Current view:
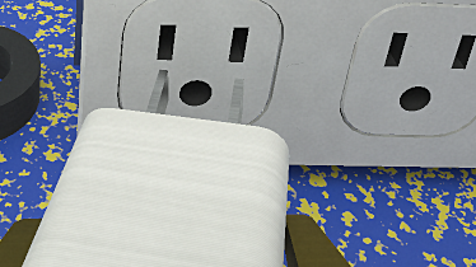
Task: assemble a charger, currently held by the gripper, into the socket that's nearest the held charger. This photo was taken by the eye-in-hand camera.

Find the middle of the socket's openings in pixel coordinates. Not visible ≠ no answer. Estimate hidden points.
[199, 67]
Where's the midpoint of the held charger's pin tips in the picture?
[201, 111]
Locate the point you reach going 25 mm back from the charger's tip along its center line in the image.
[175, 230]
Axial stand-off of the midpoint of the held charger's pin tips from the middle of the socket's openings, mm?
6.6 mm
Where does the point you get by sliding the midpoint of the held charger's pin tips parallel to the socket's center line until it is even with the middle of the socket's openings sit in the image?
[196, 86]
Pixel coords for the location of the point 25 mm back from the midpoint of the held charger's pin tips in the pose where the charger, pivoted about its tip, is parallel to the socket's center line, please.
[222, 234]
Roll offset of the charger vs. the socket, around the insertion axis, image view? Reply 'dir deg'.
ccw 6
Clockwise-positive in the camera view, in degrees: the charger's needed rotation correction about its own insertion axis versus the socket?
6°
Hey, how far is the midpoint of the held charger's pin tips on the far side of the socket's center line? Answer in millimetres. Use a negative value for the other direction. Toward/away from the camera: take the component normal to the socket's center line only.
4.2
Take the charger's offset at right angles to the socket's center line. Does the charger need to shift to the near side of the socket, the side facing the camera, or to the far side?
near
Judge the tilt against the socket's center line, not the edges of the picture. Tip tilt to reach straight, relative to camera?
4° toward the camera.
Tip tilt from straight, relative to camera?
4° away from the camera.
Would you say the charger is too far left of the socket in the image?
Yes
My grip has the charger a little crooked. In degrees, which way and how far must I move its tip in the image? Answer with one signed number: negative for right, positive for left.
15°
